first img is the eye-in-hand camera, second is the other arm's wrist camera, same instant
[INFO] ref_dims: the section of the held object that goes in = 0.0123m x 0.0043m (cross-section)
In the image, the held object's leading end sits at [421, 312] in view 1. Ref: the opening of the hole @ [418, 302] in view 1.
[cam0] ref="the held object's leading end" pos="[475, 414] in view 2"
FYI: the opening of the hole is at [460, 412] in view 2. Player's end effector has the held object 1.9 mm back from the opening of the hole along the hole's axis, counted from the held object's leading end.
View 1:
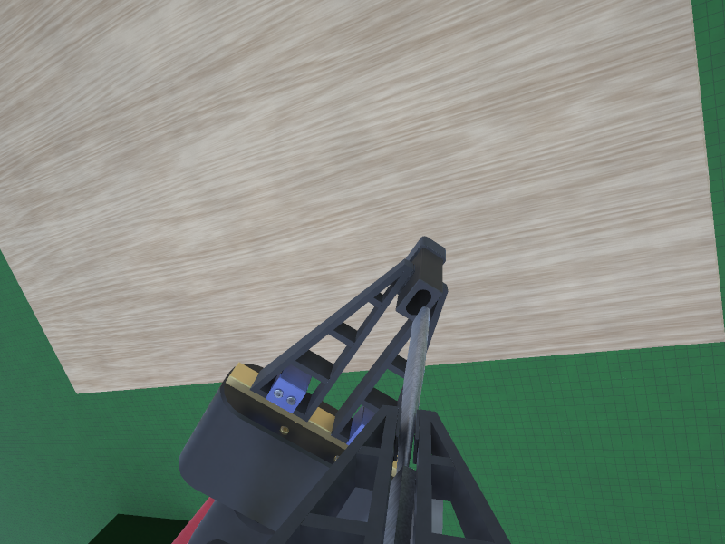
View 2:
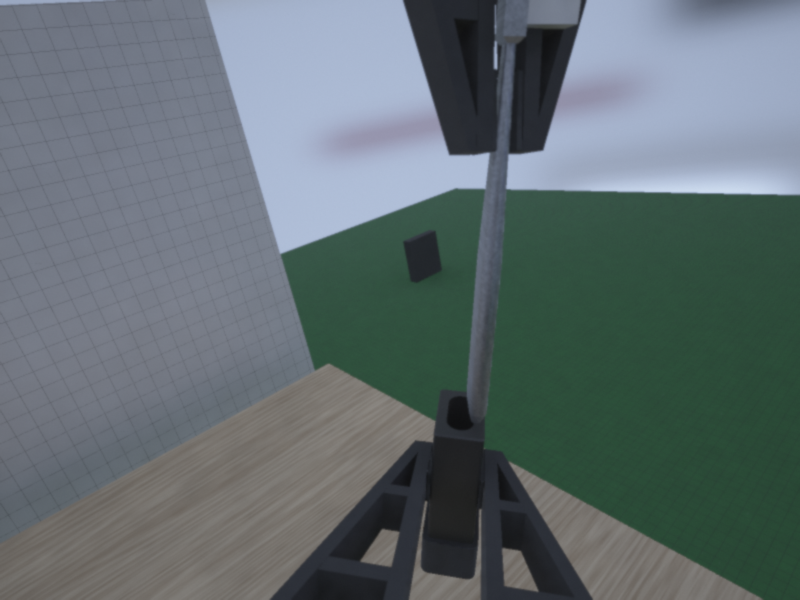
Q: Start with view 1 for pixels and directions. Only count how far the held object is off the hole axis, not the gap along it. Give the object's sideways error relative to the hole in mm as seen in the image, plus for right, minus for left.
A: +1.9 mm

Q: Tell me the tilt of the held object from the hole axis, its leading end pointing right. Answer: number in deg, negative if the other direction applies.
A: 1.1

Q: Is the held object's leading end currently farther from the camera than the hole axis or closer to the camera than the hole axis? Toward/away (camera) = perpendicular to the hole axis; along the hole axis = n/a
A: farther

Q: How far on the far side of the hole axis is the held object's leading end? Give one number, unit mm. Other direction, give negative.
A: 4.1

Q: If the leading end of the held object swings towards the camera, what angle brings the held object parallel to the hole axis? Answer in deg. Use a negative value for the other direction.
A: -1.0

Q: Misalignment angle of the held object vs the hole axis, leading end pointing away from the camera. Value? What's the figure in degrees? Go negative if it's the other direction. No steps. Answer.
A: -1.0

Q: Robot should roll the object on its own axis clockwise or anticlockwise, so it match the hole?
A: clockwise

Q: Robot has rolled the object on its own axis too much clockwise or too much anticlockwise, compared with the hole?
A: anticlockwise

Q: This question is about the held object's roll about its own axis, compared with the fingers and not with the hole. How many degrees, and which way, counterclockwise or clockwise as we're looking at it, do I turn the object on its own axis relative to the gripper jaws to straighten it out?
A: 22.6 degrees counterclockwise

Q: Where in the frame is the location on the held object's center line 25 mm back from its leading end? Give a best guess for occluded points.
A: [417, 345]

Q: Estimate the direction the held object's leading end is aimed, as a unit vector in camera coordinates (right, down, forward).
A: [0.18, -0.45, 0.87]

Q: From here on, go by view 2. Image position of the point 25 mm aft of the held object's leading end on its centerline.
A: [482, 330]

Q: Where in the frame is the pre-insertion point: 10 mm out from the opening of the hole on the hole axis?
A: [463, 380]

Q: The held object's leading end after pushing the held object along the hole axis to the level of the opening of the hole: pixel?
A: [474, 420]

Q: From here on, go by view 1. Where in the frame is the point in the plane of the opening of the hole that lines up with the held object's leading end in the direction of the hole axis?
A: [422, 310]

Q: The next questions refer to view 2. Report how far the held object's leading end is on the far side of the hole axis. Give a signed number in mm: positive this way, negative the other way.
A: -2.6
